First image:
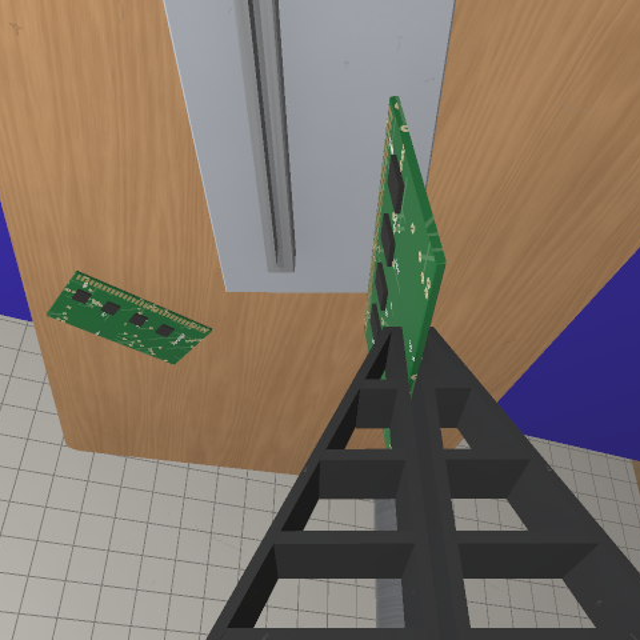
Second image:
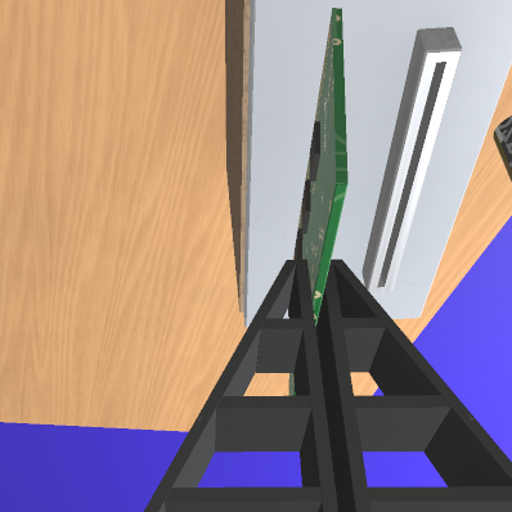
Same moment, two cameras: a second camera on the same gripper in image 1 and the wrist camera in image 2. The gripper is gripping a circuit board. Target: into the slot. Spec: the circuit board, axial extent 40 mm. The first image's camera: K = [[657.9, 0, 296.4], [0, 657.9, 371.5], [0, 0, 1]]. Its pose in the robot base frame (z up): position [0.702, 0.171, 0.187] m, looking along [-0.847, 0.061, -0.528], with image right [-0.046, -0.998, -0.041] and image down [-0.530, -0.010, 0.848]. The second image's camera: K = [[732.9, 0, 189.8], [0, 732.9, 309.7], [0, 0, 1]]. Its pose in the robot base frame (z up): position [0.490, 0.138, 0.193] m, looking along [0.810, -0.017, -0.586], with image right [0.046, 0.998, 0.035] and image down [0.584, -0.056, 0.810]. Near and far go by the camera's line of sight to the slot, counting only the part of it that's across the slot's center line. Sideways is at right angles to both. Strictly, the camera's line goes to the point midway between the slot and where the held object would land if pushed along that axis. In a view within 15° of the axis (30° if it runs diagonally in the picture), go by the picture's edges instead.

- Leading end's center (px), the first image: (377,232)
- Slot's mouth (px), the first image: (269,157)
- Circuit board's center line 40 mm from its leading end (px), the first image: (410,384)
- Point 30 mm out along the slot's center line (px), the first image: (259,267)
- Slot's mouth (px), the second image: (406,193)
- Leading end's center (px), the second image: (312,161)
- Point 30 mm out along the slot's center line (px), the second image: (437,300)
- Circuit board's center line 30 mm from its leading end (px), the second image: (311,279)
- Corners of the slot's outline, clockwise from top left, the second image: (435,67), (445,66), (385,284), (377,284)
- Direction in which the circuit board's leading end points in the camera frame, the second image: [0.10, -0.82, 0.57]
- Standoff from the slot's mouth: 5.5 mm
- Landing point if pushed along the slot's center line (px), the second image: (308,143)
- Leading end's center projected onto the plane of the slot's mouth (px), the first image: (377,215)

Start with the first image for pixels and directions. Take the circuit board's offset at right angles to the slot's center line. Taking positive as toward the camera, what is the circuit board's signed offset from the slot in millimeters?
-15.8 mm

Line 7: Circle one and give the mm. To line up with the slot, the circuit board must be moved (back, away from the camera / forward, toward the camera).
Forward, toward the camera, 15.8 mm

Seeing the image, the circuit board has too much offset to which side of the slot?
The right

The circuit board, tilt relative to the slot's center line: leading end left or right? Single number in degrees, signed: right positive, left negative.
-8

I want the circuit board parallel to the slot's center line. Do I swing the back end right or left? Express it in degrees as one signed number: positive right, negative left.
-8

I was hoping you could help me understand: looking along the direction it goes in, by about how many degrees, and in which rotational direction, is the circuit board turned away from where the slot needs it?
2° clockwise

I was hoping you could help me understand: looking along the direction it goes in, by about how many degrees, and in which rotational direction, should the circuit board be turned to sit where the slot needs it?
2° counterclockwise

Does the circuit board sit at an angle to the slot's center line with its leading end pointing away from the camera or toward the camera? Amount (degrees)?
Away, 1°

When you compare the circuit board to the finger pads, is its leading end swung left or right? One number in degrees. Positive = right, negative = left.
-5
